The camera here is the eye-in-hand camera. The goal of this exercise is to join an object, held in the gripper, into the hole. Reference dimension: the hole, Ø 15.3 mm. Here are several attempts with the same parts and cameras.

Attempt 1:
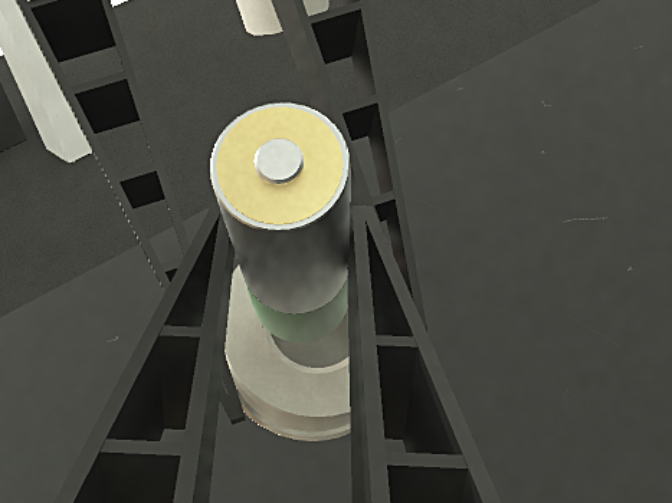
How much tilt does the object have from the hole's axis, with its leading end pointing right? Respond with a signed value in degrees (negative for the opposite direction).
4
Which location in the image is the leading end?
(300, 296)
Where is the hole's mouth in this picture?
(317, 319)
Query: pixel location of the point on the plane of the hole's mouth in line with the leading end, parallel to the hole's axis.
(298, 313)
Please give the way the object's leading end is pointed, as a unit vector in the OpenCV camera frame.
[0.06, 0.30, 0.95]

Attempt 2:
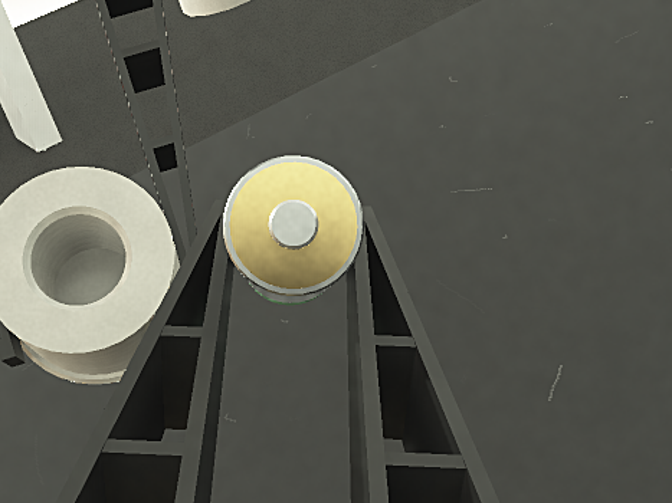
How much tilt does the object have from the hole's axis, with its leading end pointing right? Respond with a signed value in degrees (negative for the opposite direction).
5
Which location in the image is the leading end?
(290, 257)
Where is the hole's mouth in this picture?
(77, 257)
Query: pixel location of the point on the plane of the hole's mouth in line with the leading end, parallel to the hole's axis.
(287, 275)
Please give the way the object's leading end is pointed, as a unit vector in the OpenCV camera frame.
[0.00, 0.06, 1.00]

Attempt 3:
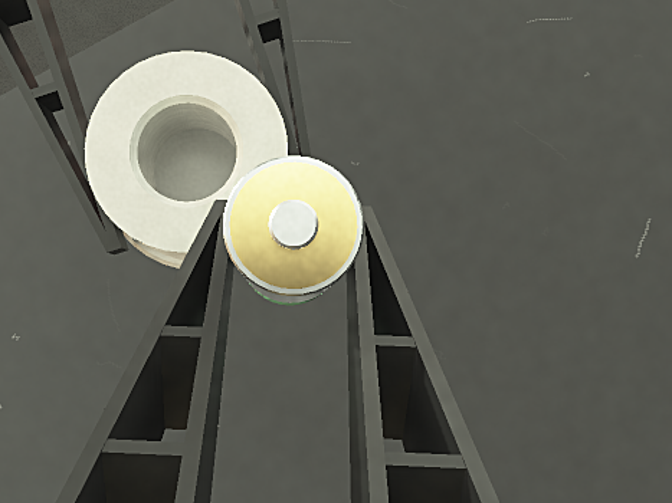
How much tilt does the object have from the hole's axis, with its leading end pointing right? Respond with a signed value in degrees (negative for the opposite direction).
0
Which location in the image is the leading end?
(290, 257)
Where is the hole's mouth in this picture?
(186, 151)
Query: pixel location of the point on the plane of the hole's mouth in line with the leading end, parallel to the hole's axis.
(289, 258)
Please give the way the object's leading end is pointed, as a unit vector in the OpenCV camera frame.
[0.00, 0.06, 1.00]

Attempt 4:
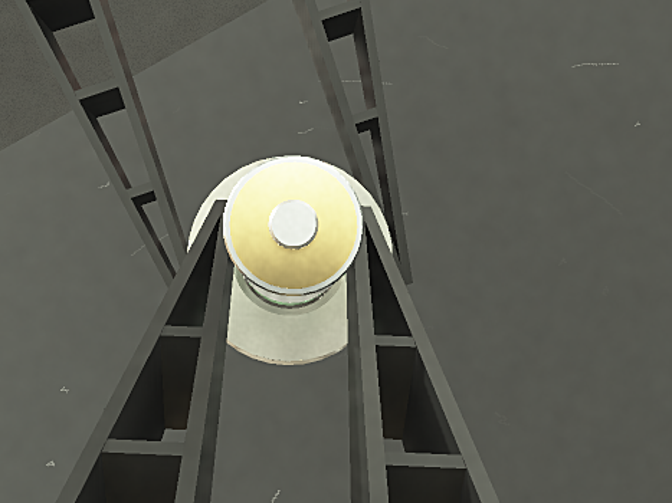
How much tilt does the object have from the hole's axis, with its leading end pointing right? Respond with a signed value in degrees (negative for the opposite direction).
0
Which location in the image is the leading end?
(290, 257)
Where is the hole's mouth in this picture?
(289, 257)
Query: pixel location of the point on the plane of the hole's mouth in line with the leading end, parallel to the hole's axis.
(289, 257)
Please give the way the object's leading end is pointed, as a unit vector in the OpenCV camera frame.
[0.00, 0.06, 1.00]

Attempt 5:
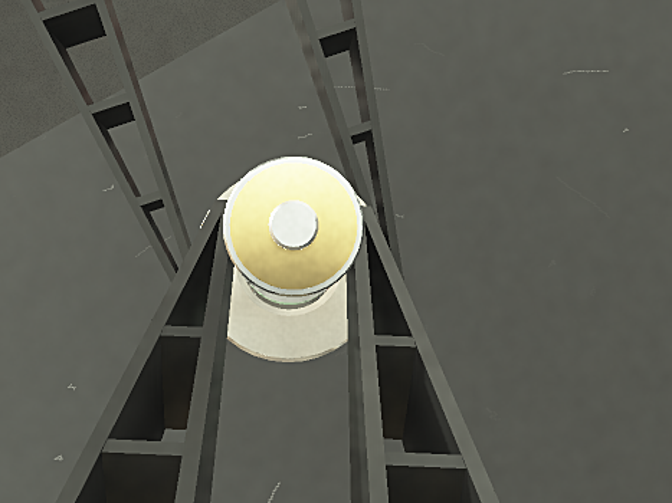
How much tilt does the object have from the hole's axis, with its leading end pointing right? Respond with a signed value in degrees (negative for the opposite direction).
0
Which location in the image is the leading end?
(289, 257)
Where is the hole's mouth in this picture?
(289, 262)
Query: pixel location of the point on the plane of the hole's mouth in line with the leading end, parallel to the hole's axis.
(289, 261)
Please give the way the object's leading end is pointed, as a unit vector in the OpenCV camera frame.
[0.00, 0.06, 1.00]

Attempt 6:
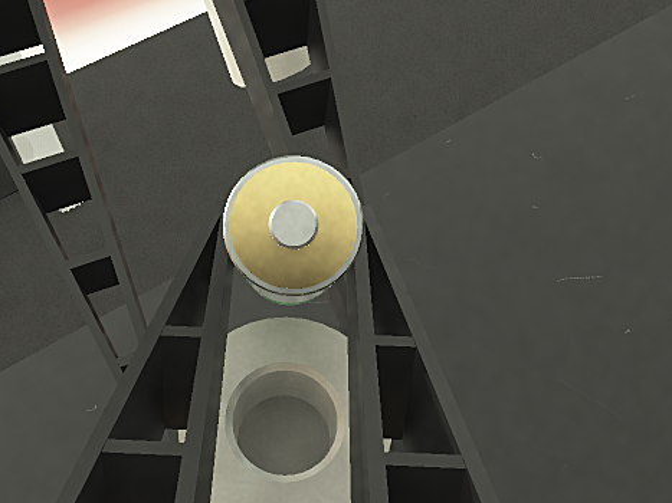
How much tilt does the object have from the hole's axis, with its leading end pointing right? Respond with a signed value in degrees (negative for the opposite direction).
0
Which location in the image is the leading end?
(290, 257)
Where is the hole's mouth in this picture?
(285, 421)
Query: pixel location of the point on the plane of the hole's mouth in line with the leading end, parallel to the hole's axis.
(289, 261)
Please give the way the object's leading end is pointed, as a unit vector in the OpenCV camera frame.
[0.00, 0.06, 1.00]

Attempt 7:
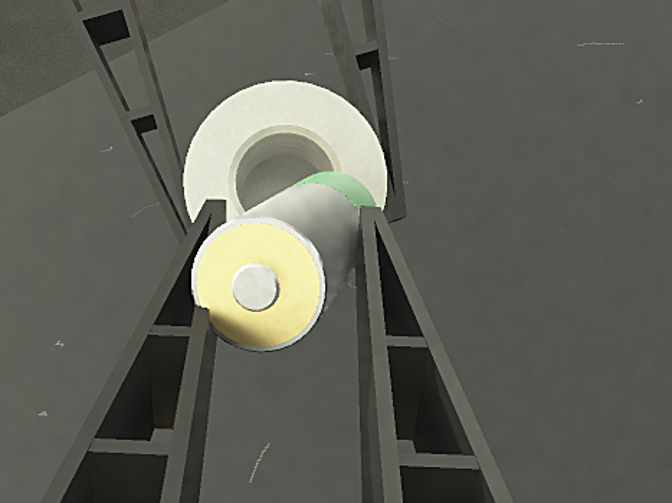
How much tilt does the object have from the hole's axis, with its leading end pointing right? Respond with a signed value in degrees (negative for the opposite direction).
11
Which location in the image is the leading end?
(330, 219)
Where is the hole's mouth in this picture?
(285, 181)
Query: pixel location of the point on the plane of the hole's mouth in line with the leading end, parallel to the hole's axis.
(330, 220)
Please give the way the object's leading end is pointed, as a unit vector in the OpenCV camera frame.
[0.19, -0.18, 0.96]
